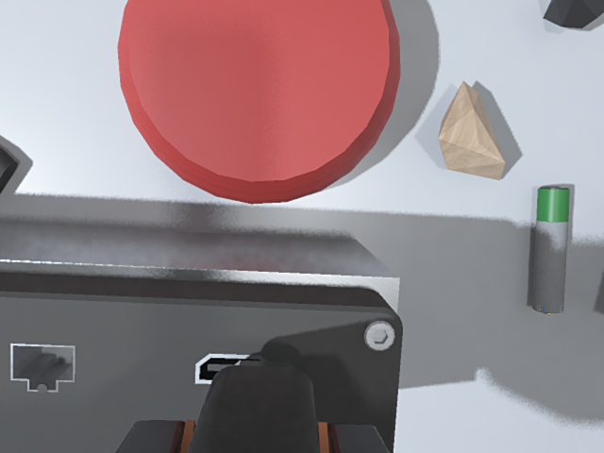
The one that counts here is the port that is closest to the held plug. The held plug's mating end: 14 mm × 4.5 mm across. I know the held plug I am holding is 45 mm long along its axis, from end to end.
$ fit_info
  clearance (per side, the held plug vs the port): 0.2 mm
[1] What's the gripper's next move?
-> Tilt the held plug's tail end 2.2° right, pivoting on its tip. Move the held plug 6 mm left and 1 mm away from the camera. Then guide it straight in.
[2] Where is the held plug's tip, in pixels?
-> [264, 371]
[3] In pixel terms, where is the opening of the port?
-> [234, 369]
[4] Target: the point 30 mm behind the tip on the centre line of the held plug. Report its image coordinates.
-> [255, 444]
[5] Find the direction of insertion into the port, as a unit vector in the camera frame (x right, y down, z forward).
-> [-0.06, -0.11, 0.99]
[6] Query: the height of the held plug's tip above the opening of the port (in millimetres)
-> 3 mm
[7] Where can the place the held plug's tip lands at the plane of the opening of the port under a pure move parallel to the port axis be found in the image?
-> [264, 366]
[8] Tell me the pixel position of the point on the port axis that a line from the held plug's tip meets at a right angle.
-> [233, 375]
